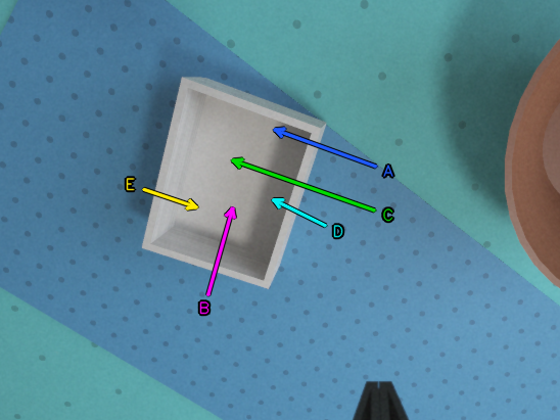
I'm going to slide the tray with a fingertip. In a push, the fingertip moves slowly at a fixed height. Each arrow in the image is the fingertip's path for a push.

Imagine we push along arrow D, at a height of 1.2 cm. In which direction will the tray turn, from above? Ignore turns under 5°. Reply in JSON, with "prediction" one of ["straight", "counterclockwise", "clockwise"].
{"prediction": "straight"}

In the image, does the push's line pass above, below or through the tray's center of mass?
Through it

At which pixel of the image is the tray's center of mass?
(238, 181)

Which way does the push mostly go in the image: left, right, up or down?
left

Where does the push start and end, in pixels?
From (325, 225) to (273, 200)
